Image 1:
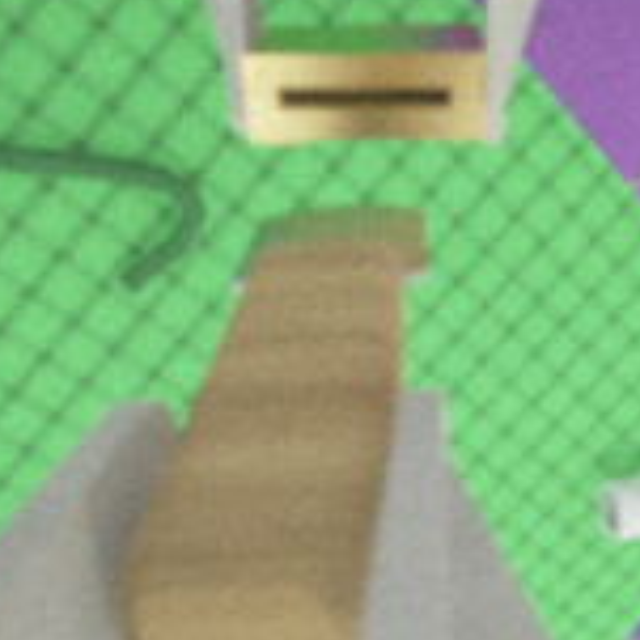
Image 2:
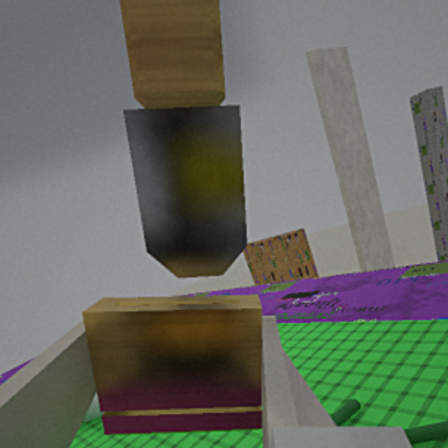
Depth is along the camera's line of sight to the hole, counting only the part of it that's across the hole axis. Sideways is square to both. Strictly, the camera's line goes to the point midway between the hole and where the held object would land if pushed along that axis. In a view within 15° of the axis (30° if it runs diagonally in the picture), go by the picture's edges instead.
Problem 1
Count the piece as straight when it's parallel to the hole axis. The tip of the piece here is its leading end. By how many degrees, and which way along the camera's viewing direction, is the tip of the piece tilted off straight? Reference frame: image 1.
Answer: 3° away from the camera
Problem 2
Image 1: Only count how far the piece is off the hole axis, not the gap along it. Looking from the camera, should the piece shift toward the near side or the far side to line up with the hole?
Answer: Near side
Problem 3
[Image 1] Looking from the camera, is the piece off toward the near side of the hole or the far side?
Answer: Far side
